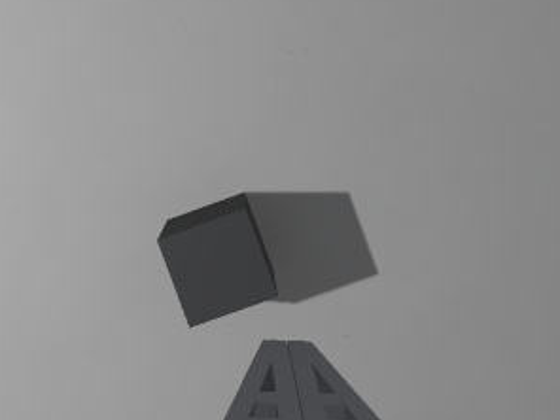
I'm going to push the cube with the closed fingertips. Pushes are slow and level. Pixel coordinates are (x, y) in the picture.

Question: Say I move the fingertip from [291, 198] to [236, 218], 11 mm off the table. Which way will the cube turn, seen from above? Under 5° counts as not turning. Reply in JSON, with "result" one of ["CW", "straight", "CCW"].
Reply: {"result": "CCW"}
